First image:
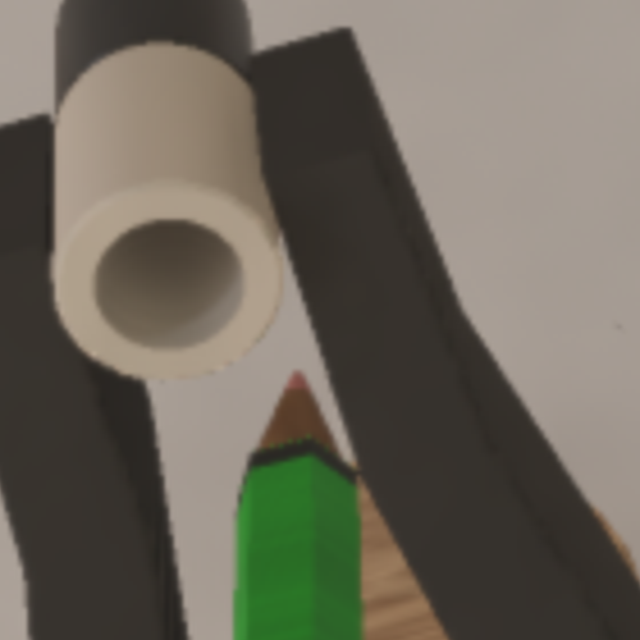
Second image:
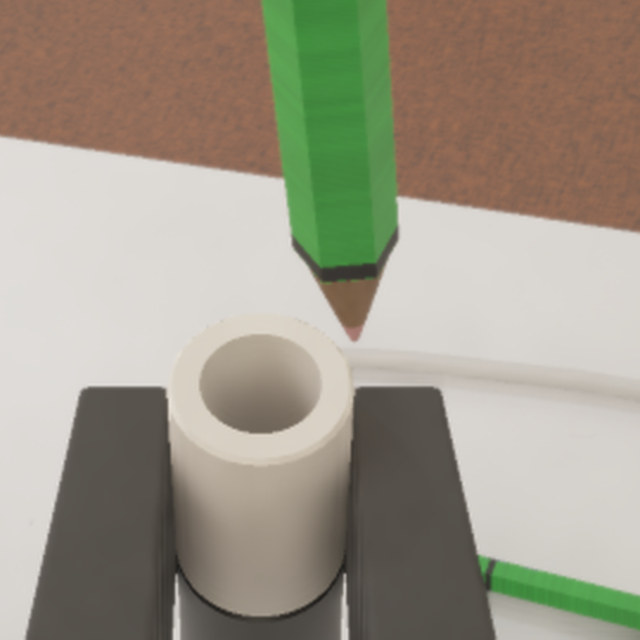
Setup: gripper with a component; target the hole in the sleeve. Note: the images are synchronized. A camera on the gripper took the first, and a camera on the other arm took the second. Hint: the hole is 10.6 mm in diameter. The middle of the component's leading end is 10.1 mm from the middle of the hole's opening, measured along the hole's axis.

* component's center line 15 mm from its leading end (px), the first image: [297, 521]
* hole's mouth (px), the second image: [260, 382]
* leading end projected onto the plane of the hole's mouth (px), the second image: [350, 417]
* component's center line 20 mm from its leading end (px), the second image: [339, 167]
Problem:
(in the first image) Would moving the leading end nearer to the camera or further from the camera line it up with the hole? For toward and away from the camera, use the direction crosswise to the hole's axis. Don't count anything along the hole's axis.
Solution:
nearer
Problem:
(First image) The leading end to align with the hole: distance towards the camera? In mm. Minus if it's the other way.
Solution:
+2.1
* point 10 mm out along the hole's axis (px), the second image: [260, 302]
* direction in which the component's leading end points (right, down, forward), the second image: [0.09, 0.78, 0.62]
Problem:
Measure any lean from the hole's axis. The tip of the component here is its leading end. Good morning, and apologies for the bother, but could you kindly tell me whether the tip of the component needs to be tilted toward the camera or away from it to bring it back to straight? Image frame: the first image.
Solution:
Away
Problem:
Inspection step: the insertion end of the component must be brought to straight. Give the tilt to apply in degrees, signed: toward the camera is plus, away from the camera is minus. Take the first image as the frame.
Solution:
-5°
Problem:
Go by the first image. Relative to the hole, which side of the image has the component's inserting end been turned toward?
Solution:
Right
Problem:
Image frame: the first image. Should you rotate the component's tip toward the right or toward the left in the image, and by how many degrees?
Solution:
Toward the left, 4°
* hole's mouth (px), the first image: [169, 285]
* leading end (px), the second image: [354, 337]
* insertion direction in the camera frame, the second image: [0.00, 0.82, 0.57]
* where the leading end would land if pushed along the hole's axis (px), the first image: [287, 299]
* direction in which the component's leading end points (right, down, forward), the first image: [0.01, -0.51, 0.86]
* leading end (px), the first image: [297, 375]
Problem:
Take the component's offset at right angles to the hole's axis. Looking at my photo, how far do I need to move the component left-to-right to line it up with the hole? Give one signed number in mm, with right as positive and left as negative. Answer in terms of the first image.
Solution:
-8.1 mm
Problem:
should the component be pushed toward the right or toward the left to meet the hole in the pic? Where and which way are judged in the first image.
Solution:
toward the left
